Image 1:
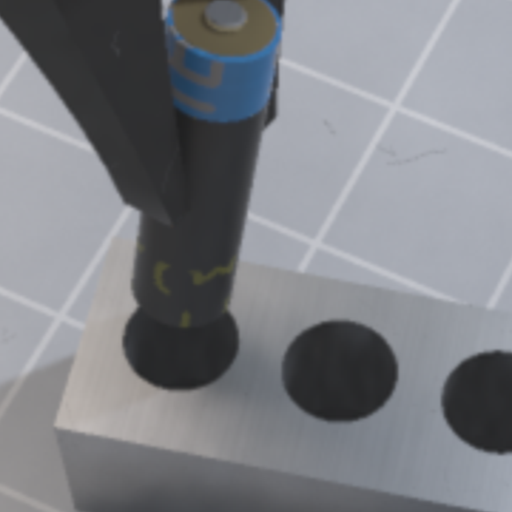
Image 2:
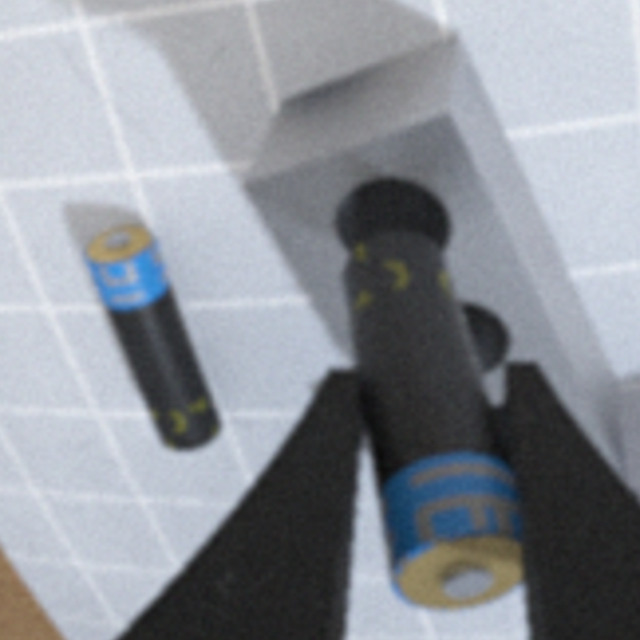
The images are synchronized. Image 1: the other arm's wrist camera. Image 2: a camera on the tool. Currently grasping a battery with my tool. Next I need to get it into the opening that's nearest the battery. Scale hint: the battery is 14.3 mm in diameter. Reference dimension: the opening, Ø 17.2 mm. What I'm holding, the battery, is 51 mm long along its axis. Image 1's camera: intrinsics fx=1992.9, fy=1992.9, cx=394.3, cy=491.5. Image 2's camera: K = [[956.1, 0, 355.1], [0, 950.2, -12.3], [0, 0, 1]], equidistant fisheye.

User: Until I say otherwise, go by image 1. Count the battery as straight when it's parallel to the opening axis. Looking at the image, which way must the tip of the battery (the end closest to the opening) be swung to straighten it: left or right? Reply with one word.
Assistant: right

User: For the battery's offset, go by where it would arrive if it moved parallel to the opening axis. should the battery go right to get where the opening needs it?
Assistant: no

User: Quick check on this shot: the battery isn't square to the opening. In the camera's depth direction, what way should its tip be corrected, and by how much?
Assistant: Away from the camera, 10°

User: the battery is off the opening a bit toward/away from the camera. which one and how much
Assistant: away, 1 mm

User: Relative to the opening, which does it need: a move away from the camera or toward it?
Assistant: toward

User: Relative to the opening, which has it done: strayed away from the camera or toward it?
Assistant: away
